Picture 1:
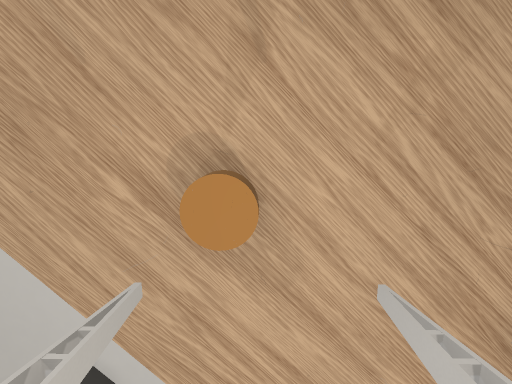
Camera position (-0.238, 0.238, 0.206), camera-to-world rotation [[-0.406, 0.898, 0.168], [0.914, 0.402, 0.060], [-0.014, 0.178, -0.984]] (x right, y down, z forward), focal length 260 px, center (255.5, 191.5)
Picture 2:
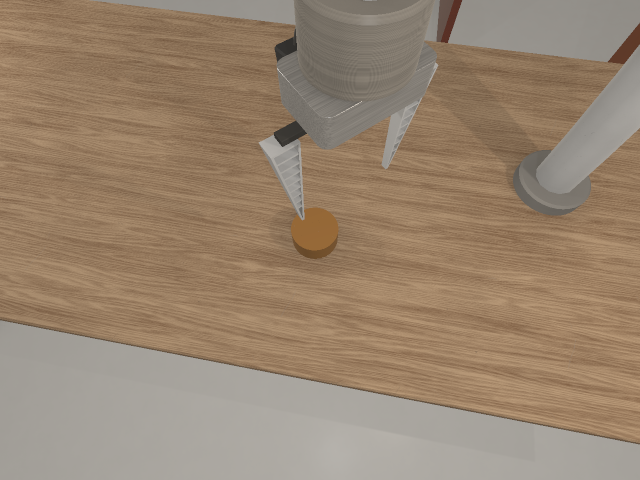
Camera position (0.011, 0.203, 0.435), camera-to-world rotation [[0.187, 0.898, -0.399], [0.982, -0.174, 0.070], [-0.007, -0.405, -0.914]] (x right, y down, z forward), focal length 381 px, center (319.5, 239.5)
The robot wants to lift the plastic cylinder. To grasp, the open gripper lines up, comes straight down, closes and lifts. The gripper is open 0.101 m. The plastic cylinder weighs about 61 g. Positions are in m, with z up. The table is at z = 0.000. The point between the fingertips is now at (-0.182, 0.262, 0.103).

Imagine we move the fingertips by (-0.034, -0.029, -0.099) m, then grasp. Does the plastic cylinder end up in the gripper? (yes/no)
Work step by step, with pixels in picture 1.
Open fingertips: (178, 169) and (308, 169)
Their height above the table: 0.005 m
Way in: clear.
The fingers overlap it by 0.022 m from their tips.
They only catch its edge, so the first finger pushes it aside.
Answer: no

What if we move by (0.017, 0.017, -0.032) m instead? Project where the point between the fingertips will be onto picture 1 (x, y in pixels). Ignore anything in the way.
(273, 296)

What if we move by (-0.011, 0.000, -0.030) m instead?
(267, 242)

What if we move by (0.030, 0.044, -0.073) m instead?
(297, 292)

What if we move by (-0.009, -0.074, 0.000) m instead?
(101, 202)

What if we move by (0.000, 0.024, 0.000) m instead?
(310, 311)

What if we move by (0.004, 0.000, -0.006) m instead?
(255, 291)

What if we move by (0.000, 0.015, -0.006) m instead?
(288, 295)

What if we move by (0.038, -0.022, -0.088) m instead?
(214, 258)
